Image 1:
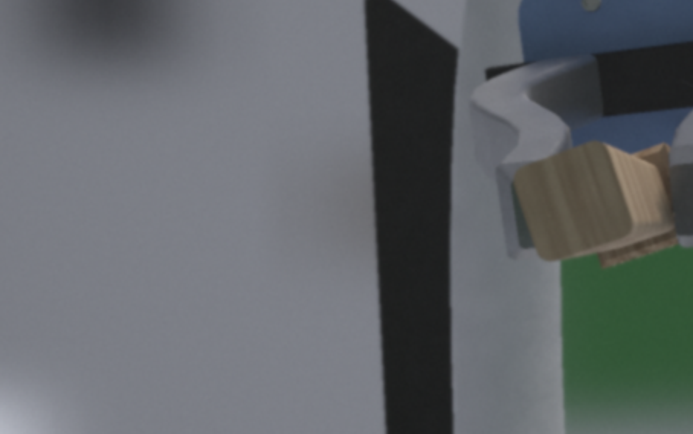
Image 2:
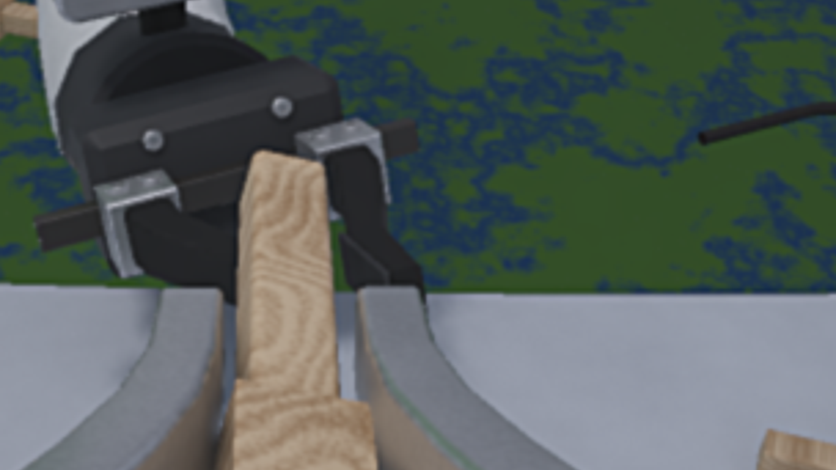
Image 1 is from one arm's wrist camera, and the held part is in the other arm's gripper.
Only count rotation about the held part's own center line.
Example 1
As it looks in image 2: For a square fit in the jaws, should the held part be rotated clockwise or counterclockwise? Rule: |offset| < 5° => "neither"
counterclockwise

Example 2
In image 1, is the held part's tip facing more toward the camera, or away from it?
toward

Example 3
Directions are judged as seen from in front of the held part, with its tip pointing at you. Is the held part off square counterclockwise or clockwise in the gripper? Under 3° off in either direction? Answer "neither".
counterclockwise

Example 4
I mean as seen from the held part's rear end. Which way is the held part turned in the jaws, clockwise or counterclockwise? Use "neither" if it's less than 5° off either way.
clockwise
